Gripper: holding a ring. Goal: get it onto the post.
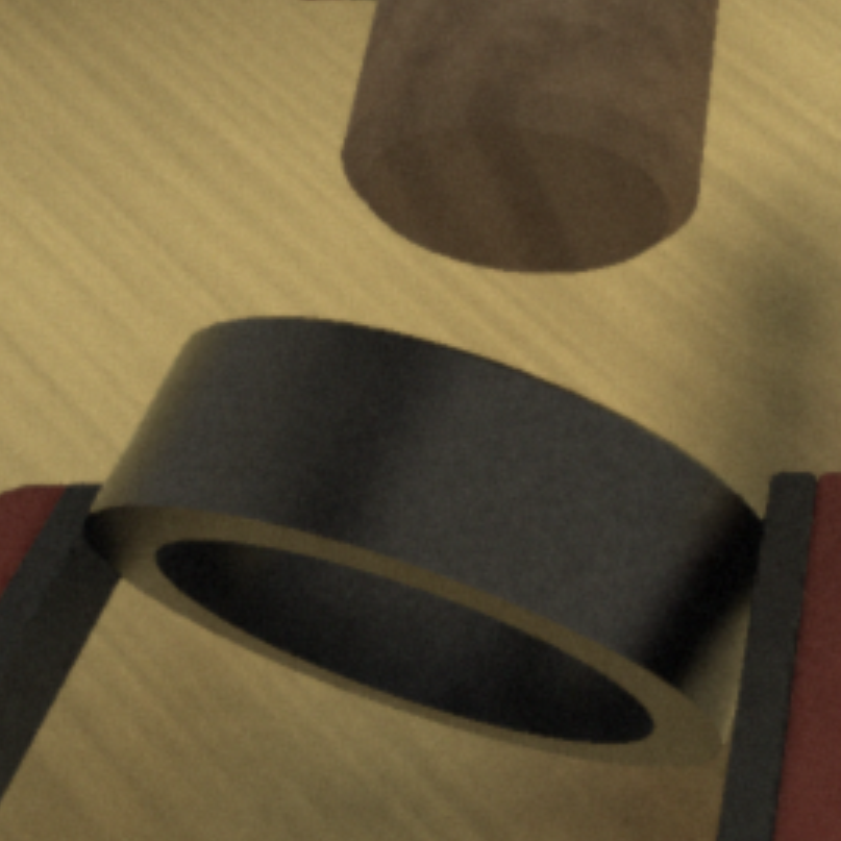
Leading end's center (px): (486, 468)
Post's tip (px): (519, 204)
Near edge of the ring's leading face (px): (499, 359)
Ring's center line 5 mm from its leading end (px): (442, 568)
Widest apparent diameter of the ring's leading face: 634 px
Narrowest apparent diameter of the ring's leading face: 188 px
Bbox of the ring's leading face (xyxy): [183, 311, 784, 595]
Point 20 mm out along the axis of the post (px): (453, 595)
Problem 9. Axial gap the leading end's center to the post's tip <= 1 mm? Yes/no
No
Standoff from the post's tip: 13.1 mm
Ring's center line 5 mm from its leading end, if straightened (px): (469, 572)
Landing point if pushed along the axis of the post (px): (525, 228)
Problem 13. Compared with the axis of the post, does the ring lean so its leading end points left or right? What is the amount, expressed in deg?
14 degrees right
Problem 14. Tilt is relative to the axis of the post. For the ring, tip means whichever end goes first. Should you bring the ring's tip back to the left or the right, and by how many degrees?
The left, 14°
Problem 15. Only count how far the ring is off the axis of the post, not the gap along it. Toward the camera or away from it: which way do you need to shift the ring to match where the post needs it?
Toward
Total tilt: 15 degrees
